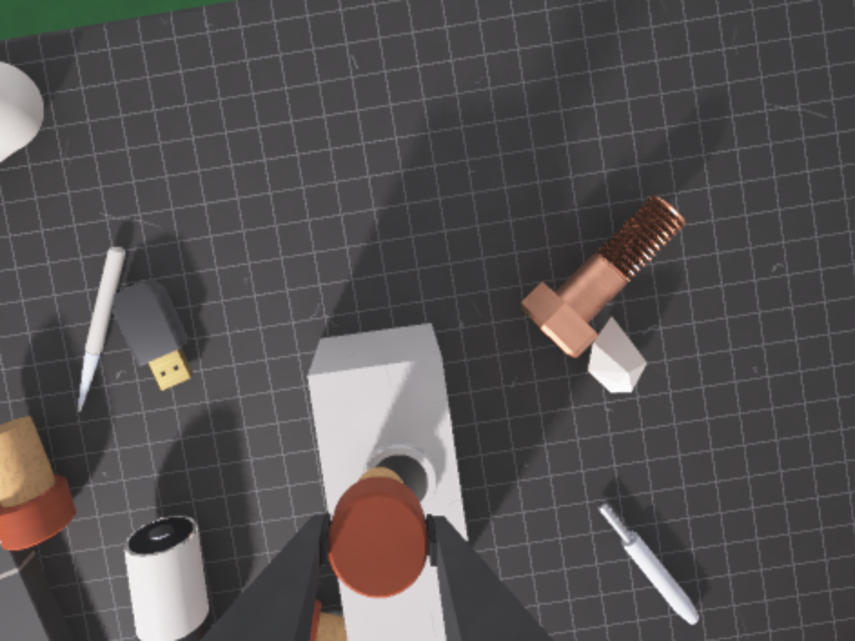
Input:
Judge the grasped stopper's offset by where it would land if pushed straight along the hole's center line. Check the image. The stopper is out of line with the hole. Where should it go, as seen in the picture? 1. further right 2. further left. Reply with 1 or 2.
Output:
1
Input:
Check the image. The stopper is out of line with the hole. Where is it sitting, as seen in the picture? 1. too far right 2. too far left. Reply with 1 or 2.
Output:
2
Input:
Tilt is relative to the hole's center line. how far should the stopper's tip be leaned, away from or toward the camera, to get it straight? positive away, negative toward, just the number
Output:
-10.5°
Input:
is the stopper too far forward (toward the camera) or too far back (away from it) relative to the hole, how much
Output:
too far back, 1 mm
